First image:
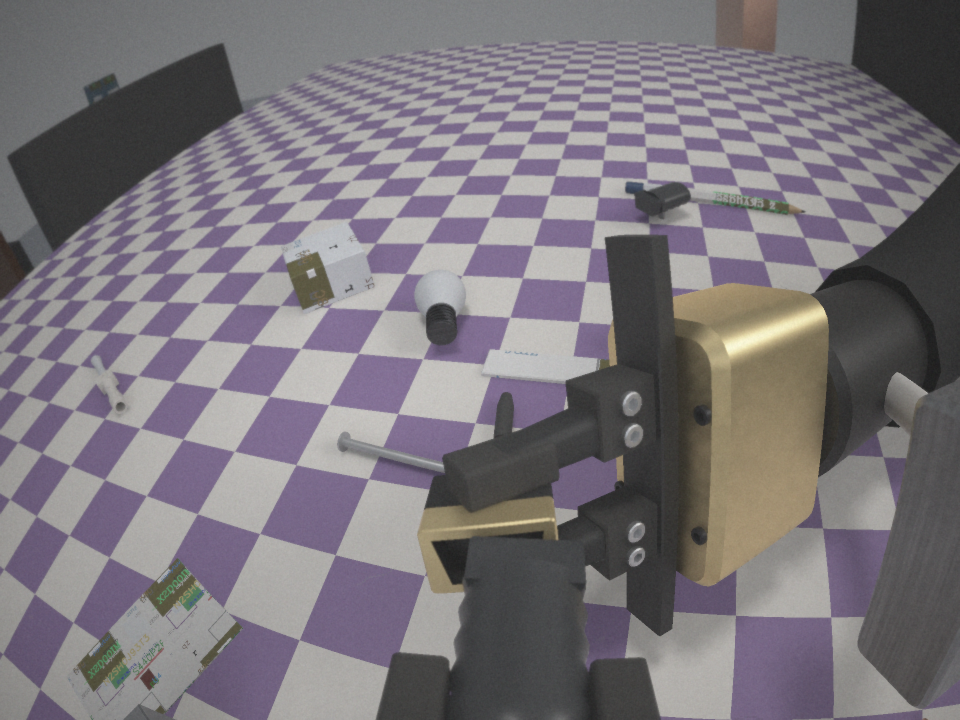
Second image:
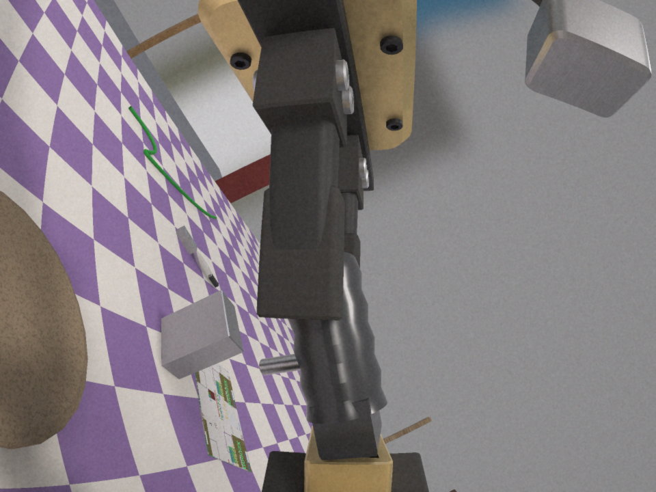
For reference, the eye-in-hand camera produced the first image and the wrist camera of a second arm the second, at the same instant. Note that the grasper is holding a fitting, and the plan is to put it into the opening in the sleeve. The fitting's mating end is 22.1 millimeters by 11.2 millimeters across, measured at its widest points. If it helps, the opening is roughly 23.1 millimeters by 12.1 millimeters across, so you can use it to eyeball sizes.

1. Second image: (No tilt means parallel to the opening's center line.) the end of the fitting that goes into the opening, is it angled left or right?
right

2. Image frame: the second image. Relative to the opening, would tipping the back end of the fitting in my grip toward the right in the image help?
Yes
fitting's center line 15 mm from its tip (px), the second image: (341, 377)

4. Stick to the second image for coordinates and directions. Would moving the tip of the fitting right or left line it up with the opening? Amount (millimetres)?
1.7 mm left
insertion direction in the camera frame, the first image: [0.06, -0.28, 0.96]
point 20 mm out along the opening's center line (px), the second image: (349, 356)
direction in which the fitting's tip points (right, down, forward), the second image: [0.18, 0.95, -0.27]
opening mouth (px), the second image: (346, 440)
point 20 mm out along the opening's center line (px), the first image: (486, 626)
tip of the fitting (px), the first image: (525, 556)

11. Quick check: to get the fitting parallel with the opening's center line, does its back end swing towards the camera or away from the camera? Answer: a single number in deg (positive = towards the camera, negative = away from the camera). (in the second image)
3

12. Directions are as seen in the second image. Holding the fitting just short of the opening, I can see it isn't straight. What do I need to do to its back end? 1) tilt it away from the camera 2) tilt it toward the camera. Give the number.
2
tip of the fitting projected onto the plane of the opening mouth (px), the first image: (525, 551)
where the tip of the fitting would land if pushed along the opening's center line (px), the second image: (353, 451)

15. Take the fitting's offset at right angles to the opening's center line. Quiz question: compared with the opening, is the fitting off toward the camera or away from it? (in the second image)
Toward it

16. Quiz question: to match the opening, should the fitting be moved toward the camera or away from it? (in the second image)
Away from it

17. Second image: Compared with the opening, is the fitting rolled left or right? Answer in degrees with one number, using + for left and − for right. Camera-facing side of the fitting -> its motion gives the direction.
9

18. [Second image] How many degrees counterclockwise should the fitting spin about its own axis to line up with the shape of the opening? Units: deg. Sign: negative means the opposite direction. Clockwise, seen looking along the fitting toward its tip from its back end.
9
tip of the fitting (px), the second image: (354, 444)
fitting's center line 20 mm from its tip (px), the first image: (522, 639)
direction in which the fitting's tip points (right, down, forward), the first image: [0.09, -0.48, 0.87]
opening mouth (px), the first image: (490, 559)
